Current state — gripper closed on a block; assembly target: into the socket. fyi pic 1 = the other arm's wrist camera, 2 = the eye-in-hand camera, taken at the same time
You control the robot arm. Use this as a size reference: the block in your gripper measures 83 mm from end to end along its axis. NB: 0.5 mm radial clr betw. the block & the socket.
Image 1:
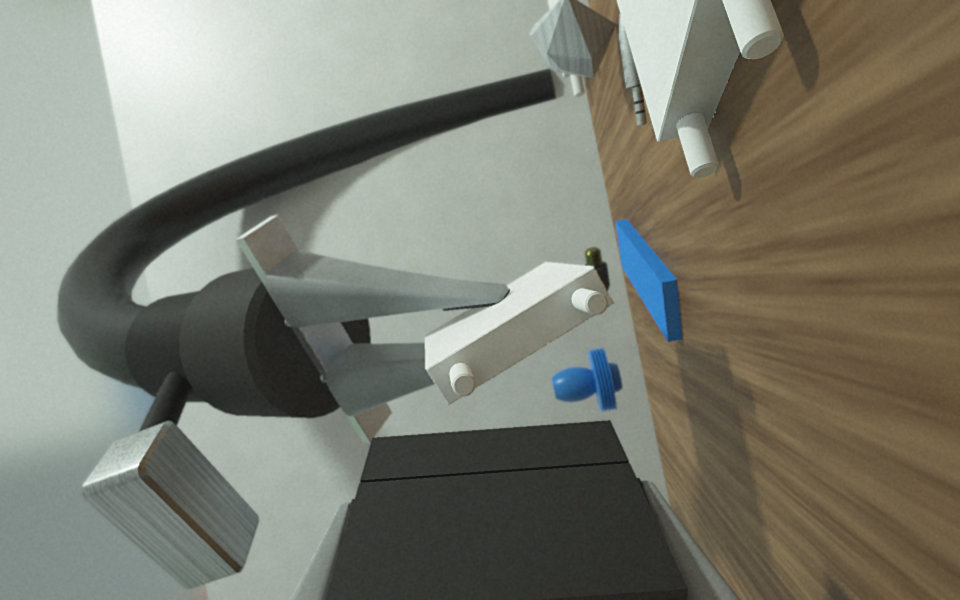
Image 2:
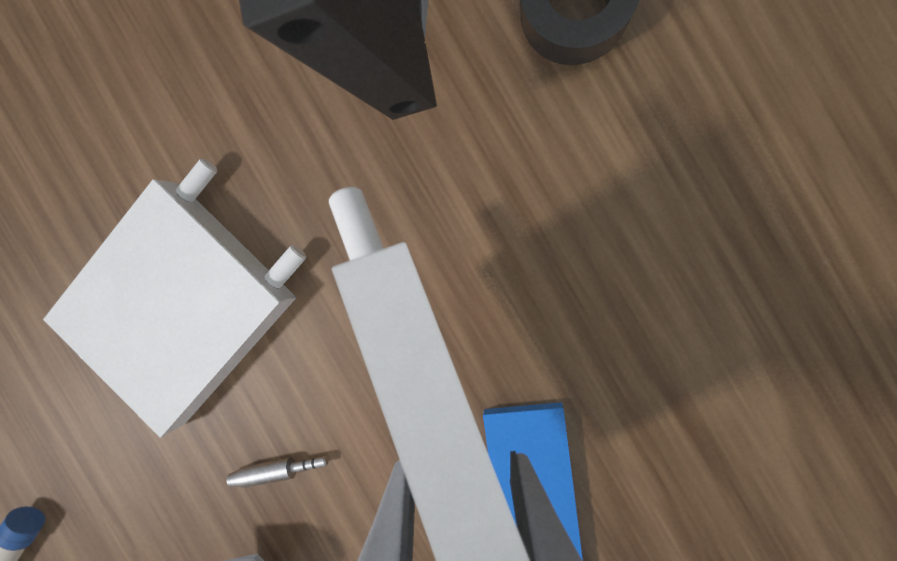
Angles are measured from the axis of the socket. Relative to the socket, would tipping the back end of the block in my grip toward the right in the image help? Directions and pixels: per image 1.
Yes
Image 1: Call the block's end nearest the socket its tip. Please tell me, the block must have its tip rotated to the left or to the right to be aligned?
To the left.
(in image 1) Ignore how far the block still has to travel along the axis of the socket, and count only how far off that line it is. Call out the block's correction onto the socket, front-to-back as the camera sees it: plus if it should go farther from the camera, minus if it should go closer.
+13 mm
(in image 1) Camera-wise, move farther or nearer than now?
Farther
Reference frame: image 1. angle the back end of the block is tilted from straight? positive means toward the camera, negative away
-13°
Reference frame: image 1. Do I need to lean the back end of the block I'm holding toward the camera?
Yes.
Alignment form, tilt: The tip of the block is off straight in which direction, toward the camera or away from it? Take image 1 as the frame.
The tip is off straight by 13° toward the camera.
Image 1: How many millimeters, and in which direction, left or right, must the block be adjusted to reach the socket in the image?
14 mm, left
